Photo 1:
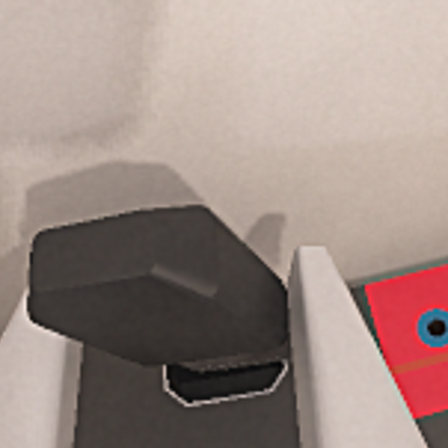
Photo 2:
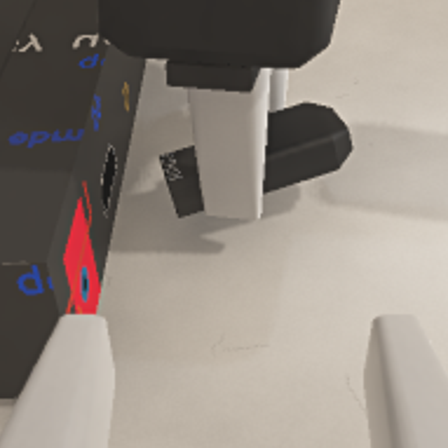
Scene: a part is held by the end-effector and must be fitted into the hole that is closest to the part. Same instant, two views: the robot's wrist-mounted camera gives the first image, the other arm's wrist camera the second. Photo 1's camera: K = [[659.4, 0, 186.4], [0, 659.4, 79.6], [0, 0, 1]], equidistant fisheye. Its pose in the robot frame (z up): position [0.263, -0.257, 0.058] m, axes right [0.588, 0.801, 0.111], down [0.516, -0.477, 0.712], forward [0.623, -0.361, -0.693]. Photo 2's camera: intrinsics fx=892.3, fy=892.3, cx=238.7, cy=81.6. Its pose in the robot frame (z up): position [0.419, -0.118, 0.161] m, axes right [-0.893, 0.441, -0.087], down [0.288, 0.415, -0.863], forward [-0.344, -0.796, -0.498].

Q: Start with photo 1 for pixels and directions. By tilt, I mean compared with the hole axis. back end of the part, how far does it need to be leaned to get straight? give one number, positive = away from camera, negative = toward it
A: +4°
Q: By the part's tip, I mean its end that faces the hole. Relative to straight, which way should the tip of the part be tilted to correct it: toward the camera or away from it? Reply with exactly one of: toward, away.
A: toward
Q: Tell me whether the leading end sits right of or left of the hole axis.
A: right
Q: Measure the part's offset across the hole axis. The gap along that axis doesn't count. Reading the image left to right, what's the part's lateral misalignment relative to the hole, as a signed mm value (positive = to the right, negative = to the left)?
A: +5 mm
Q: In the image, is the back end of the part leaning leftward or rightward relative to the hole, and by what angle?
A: Leftward, 16°
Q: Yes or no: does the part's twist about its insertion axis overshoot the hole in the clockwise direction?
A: Yes
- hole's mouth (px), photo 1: x=225, y=374
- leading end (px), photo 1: x=242, y=340
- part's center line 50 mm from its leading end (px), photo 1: x=95, y=255
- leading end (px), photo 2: x=167, y=183
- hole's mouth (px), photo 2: x=108, y=176
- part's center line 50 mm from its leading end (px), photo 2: x=337, y=129
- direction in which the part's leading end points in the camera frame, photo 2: [-0.95, 0.29, -0.12]
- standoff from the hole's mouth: 17 mm
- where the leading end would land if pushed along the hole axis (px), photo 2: x=106, y=187
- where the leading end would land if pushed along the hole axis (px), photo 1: x=250, y=369
